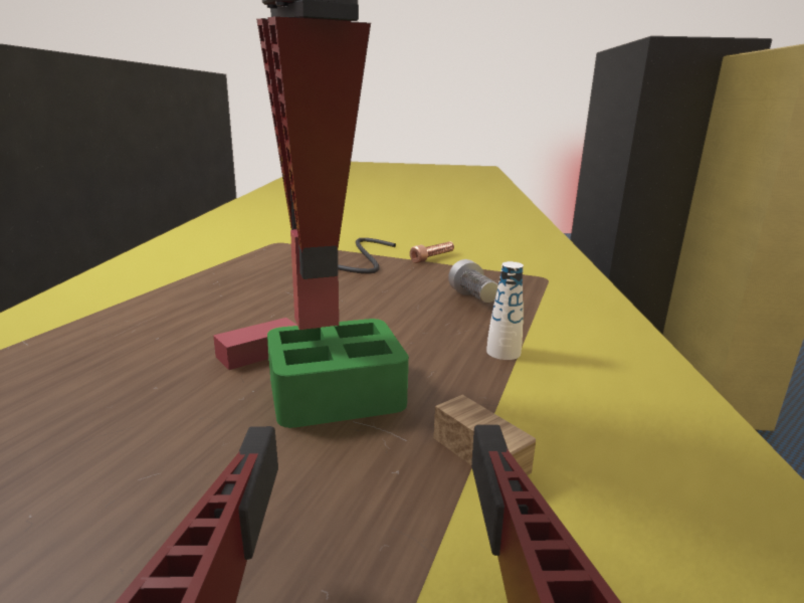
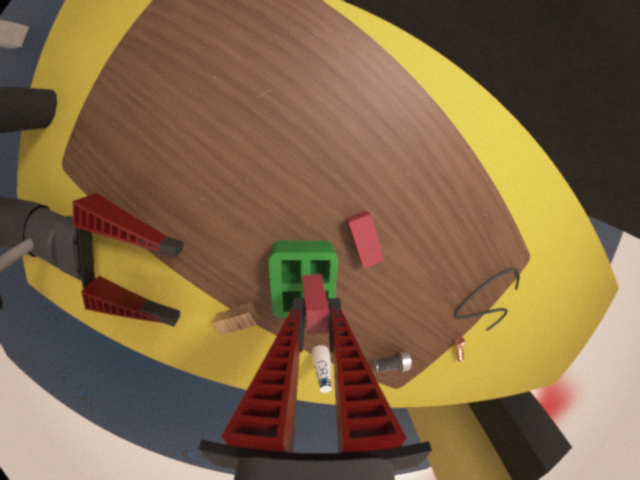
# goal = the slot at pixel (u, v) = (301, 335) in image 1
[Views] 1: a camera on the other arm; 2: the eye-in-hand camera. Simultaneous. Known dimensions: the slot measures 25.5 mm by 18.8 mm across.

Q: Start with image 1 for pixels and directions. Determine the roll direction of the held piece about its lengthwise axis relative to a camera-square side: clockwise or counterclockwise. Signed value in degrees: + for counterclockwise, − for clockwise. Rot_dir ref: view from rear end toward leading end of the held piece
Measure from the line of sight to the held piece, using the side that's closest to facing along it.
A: 10
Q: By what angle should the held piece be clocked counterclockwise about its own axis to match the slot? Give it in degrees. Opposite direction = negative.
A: -2
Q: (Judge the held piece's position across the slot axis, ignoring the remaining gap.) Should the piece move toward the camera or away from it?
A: away
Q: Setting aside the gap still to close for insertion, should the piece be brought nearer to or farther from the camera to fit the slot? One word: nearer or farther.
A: farther
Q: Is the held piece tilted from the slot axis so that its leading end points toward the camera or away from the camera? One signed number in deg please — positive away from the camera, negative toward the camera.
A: 0
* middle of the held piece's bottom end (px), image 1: (316, 322)
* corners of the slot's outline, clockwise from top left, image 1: (278, 331), (320, 327), (325, 339), (281, 344)
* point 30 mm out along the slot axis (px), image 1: (299, 288)
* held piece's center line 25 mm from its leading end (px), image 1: (315, 281)
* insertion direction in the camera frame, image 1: [-0.03, 0.94, 0.35]
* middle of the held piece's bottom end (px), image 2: (312, 285)
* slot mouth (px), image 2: (320, 271)
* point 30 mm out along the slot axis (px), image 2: (323, 288)
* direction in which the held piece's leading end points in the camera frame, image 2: [-0.13, -0.36, 0.92]
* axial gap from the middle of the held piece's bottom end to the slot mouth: 11 mm
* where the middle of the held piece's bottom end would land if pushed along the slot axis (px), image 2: (311, 279)
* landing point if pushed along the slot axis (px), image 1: (317, 339)
